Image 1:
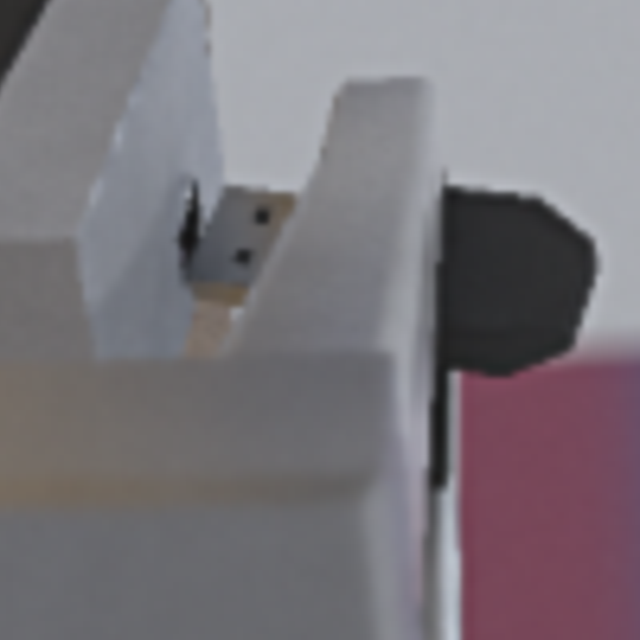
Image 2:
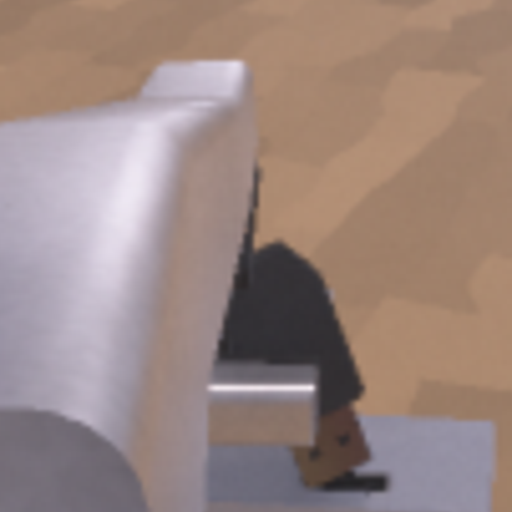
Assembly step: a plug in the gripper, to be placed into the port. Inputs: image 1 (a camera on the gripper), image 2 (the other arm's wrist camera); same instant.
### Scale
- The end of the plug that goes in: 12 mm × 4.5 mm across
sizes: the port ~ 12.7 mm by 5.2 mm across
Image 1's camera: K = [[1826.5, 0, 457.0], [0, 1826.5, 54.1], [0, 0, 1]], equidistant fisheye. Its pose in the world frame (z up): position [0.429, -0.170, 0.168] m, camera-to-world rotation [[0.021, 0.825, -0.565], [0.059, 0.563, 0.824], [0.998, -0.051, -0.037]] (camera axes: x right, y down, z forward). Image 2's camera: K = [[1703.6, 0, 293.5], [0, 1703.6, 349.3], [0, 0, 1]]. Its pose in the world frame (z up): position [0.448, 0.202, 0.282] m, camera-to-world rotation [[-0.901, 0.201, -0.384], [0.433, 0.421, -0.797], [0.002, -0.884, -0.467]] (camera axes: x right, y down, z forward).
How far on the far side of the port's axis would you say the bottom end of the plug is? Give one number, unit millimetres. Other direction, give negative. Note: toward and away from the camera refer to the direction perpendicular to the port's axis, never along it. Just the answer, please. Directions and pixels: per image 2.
-0.3
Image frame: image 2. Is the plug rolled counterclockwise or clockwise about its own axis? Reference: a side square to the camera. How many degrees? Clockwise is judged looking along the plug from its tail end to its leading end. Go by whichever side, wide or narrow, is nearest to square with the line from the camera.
Unclear from this view: probably between 0° and 31° counterclockwise. I'd look again from closer, or from another side.
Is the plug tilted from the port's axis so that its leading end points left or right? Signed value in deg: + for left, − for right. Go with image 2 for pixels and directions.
-20
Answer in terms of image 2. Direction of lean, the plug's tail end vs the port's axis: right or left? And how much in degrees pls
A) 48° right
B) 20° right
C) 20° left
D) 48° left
C
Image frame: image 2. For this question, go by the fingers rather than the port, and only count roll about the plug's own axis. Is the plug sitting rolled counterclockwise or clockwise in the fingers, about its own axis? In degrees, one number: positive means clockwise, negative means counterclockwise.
-24
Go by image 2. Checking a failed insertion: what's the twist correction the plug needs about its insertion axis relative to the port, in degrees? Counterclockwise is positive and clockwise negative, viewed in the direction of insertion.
-24°
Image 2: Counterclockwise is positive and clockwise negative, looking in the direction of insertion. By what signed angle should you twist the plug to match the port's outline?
-24°
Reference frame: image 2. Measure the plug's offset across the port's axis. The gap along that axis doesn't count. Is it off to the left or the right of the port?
left
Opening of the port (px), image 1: [190, 229]
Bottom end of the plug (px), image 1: [209, 241]
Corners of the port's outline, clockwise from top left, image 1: [196, 178], [202, 221], [185, 281], [178, 237]
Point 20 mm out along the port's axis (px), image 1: [382, 221]
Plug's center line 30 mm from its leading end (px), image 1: [484, 281]
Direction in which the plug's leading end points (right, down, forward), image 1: [-0.93, -0.09, 0.34]
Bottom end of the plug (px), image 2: [337, 470]
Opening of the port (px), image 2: [348, 481]
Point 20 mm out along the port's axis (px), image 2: [351, 373]
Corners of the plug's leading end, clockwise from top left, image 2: [300, 480], [365, 449], [374, 460], [307, 491]
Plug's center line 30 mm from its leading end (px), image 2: [274, 312]
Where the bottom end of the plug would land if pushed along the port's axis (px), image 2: [336, 481]
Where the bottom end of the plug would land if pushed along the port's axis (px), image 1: [188, 242]
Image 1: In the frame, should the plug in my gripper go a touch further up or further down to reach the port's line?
up
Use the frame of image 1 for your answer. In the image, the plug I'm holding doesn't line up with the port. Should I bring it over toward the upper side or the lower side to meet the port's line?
upper
